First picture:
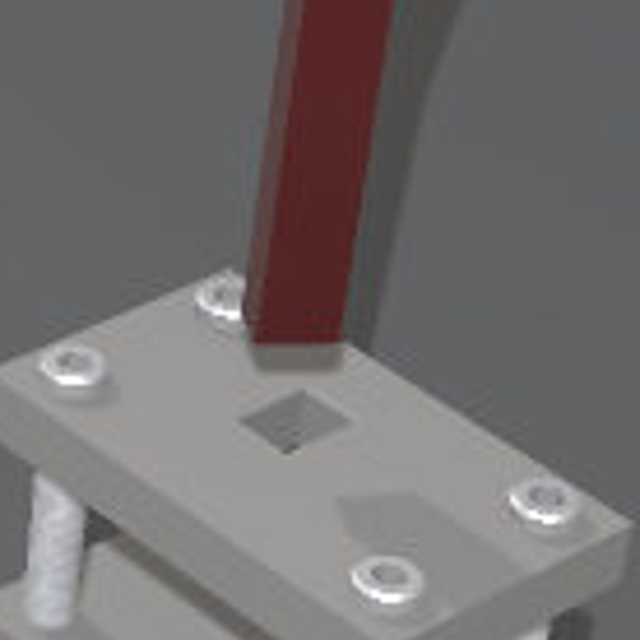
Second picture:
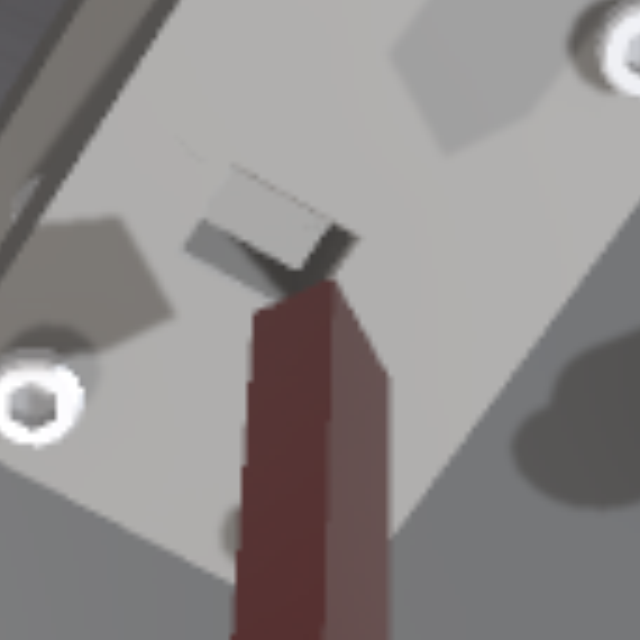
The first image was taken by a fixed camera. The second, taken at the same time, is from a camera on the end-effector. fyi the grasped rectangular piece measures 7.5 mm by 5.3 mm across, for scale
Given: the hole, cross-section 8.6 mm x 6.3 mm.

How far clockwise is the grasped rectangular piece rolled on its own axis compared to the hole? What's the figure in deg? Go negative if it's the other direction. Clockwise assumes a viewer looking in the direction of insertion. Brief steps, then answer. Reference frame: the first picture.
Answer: Across its tip, its midline runs from (247, 331) to (331, 329)
Matched to the hole, that would run from (258, 342) to (319, 317)
So it's rolled about 31° clockwise
=> 31
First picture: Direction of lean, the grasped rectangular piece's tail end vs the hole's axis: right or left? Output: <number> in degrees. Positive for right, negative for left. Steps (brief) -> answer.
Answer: Tip at (289, 330)
20 mm back along its center line: (319, 125)
If it were straight, that would be at (317, 129)
The difference has a component of 1.4 px right
At about 12.0 px/mm, that's 1.4 / 12.0 = 0.1 mm
Its tail end leans asin(0.1 / 20) = 0° that way
=> 0
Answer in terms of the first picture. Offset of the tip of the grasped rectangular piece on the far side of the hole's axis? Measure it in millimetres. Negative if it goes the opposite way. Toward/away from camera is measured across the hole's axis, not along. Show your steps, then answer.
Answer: The first picture: tip at (289, 330), hole at (296, 418)
The second picture: tip at (322, 345), hole at (267, 244)
Let g be the gap along the axis, d the offset away from the first picture's camera, and s the offset to the right in the first picture
s ≈ -1.7 mm
In the first picture it looks 7.5 mm out along the axis: 0.83 g + 0.55 d = 7.5
In the second picture it looks 3.1 mm across the axis (right is positive): -0.99 d - 0.14 s = 3.1
Solving: g = 11.0 mm, d = -2.9 mm
=> -2.9
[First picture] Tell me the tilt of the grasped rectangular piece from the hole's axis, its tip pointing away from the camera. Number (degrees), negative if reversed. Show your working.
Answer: Tip at (289, 330)
20 mm back along its center line: (319, 125)
If it were straight, that would be at (317, 129)
The difference has a component of 4.5 px away from the camera
At about 5.88 px/mm, that's 4.5 / 5.88 = 0.8 mm
Its tail end leans asin(0.8 / 20) = 2° that way, so its tip points toward the camera
=> -2
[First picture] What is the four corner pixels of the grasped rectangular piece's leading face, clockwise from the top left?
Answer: (240, 315), (323, 313), (338, 344), (254, 347)
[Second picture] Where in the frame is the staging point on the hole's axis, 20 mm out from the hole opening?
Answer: (271, 401)
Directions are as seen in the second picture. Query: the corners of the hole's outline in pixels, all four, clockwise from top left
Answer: (234, 169), (354, 238), (299, 317), (180, 251)
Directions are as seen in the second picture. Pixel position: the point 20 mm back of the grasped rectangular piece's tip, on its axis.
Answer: (316, 516)
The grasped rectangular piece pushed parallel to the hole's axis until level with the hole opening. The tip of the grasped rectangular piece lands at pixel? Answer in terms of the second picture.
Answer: (318, 262)
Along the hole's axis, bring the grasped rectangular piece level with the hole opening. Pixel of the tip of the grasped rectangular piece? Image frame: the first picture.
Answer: (274, 433)
